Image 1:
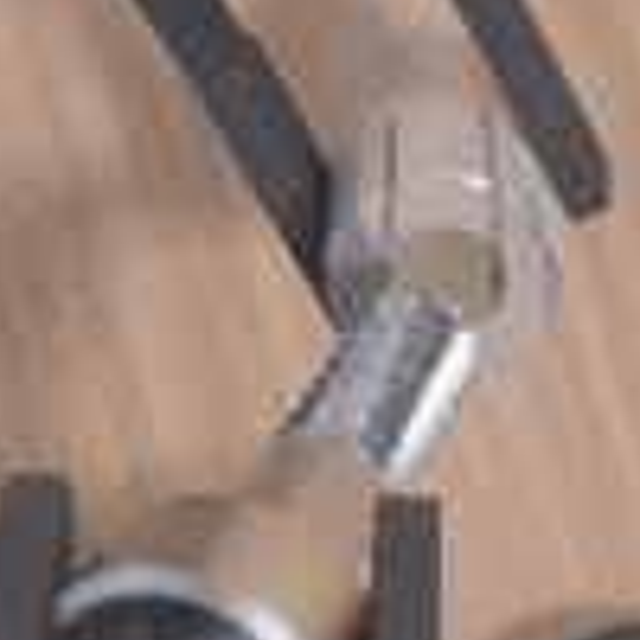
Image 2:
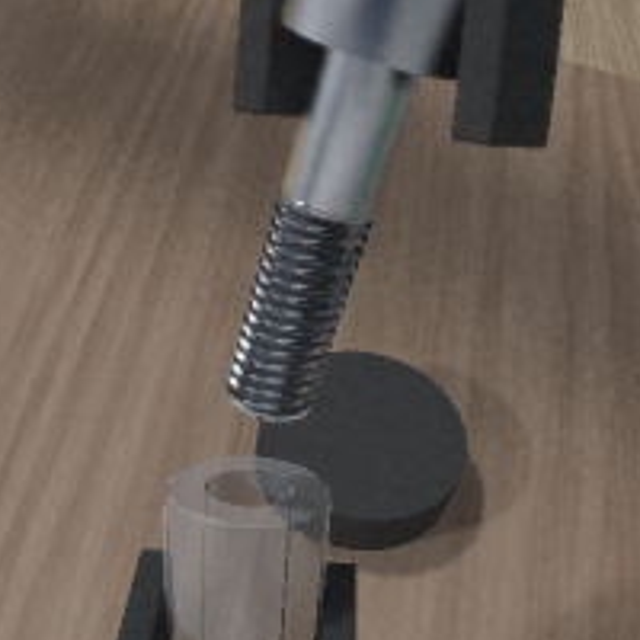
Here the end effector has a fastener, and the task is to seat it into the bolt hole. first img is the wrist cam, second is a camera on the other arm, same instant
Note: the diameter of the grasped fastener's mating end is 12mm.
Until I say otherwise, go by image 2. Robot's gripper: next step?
Swing the fastener's tail end 12° left and 11° away from the camera, pivoting on its leading end. Move the fastener 1.8 mm left and 1.9 mm away from the camera. Then push it straight in.
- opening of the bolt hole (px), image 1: (443, 282)
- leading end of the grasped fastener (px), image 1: (417, 345)
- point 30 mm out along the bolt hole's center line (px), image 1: (447, 444)
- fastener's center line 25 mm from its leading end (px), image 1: (333, 473)
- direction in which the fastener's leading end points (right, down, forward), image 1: [0.34, -0.53, 0.78]
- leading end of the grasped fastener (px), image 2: (266, 398)
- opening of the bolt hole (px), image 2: (248, 487)
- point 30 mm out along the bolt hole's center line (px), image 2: (258, 276)
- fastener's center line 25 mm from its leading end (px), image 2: (319, 229)
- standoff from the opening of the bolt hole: 13.9 mm
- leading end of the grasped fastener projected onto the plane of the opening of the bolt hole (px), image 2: (261, 494)
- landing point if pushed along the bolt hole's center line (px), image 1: (417, 275)
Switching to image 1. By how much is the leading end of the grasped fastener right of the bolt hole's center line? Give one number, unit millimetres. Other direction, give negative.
-2.6
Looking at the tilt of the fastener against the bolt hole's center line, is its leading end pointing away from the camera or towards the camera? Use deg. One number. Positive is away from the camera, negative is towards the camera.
3
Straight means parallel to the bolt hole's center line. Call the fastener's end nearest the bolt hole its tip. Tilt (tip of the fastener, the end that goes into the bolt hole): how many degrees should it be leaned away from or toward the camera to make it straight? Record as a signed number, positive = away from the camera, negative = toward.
-3°
